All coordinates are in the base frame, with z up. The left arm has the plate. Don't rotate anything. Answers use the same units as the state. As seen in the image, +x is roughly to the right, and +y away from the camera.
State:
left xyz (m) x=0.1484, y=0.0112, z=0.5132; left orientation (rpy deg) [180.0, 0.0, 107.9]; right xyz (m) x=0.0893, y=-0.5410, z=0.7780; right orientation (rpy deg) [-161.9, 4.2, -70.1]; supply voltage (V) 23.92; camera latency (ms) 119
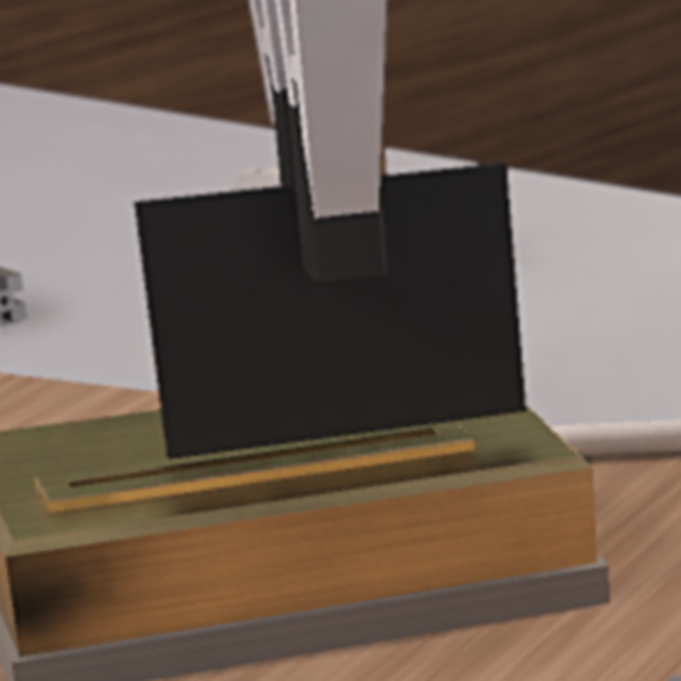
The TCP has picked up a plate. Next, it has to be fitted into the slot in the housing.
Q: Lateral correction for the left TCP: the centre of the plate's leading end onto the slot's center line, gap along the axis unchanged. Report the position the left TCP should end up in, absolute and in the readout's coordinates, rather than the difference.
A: x=0.1338, y=0.0070, z=0.5132
